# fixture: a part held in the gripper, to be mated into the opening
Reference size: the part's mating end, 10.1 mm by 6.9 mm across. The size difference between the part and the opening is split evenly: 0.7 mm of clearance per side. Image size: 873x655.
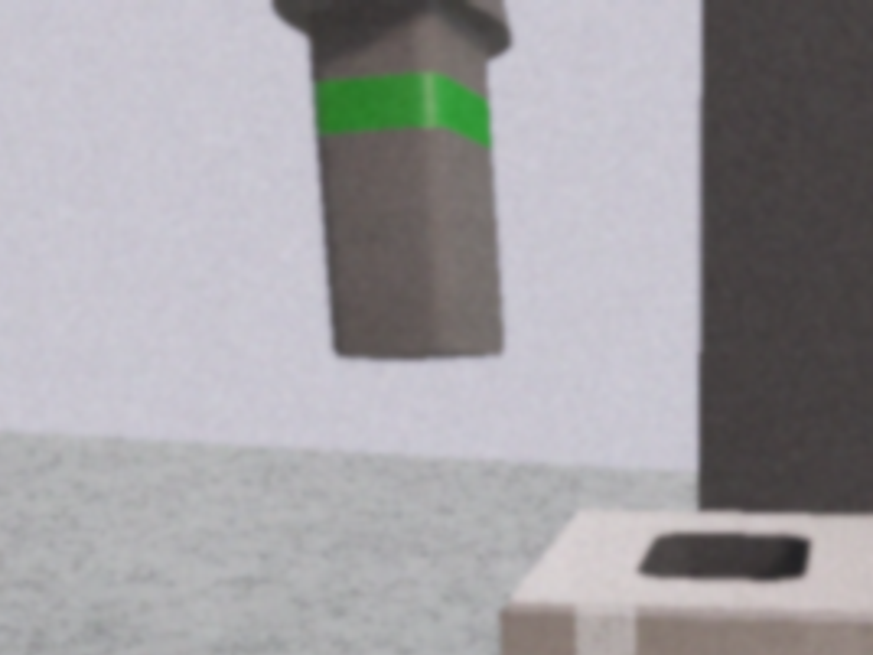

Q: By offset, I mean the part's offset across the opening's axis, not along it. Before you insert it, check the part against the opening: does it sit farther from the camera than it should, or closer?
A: Farther
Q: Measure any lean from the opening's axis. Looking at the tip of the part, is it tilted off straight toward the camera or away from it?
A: Toward
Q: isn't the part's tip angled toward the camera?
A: yes
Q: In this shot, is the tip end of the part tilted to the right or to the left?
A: It's tilted to the right.
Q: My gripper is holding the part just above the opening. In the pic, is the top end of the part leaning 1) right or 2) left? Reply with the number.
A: 2
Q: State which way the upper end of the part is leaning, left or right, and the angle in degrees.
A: Left, 2.4 degrees
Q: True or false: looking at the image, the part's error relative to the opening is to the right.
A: False
